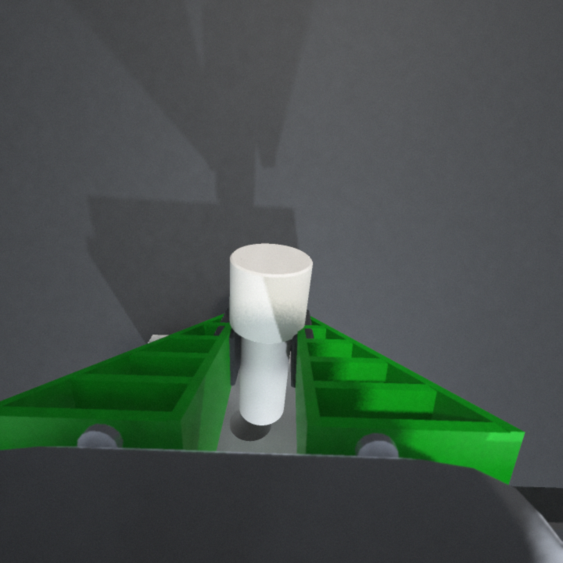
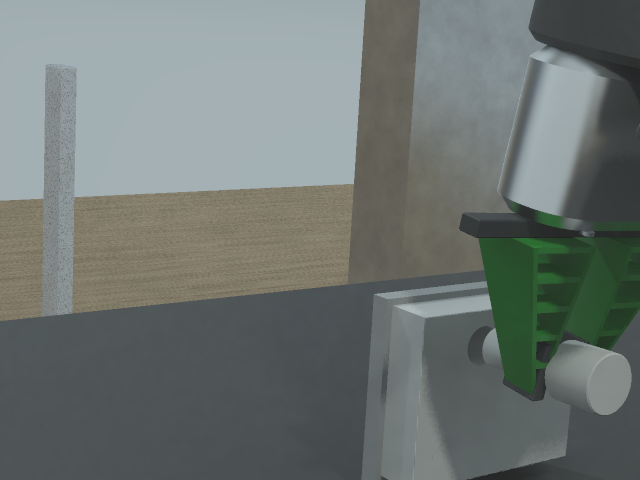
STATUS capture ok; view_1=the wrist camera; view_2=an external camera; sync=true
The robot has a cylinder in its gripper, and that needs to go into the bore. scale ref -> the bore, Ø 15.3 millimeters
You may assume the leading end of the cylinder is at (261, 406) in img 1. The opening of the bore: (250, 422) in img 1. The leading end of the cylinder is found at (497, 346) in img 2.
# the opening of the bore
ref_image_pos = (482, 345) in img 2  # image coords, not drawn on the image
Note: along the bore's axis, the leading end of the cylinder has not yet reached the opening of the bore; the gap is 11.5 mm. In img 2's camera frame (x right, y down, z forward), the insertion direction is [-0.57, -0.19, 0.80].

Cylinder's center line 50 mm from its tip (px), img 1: (270, 271)
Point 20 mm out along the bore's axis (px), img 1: (252, 379)
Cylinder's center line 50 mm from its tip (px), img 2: (600, 381)
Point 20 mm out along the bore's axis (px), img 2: (520, 360)
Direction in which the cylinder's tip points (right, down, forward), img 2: [-0.57, -0.16, 0.81]
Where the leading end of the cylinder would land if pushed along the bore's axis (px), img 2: (476, 338)
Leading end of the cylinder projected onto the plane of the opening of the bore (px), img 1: (260, 430)
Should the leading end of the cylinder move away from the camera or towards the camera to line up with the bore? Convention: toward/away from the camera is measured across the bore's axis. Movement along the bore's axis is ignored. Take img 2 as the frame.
Away
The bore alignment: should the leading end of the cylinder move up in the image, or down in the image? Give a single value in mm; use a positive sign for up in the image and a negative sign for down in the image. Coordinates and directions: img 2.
-1.6
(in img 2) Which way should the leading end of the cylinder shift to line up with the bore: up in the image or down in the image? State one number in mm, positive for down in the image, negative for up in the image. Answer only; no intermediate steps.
1.6
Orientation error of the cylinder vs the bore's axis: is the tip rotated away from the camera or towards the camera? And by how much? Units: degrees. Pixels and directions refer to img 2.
Away, 1.1°
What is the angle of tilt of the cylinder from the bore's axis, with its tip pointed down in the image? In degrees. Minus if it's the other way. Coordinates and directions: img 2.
1.6
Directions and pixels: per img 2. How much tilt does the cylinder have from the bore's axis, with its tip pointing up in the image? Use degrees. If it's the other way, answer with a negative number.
-1.6
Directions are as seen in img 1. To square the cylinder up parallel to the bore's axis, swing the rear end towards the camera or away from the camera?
Away
